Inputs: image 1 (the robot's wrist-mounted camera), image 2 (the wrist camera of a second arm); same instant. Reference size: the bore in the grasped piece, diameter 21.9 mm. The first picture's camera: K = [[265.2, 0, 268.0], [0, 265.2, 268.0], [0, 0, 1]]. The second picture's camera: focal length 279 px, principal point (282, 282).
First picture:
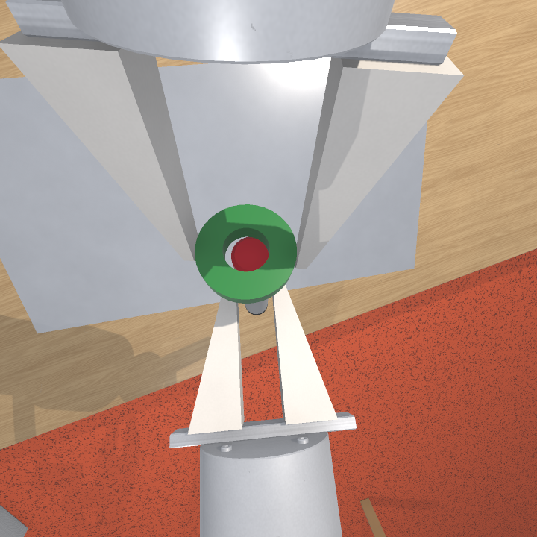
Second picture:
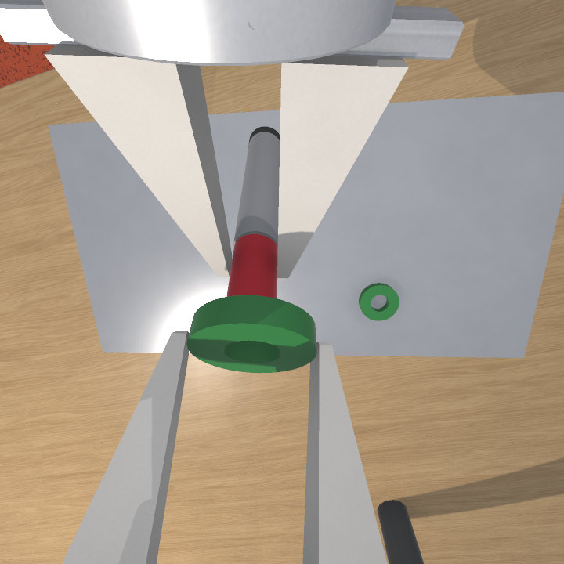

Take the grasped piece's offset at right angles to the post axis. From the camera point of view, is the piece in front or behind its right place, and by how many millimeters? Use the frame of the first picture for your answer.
In front, 1.4 mm
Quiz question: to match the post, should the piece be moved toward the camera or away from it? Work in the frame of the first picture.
Away from it
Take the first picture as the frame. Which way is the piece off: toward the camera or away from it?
Toward the camera, 1.4 mm.
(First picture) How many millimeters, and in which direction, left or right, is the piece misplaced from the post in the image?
2.4 mm, left
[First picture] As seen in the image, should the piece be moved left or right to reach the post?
Right
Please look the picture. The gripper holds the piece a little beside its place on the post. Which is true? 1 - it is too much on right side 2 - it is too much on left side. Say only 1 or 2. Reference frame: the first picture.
2
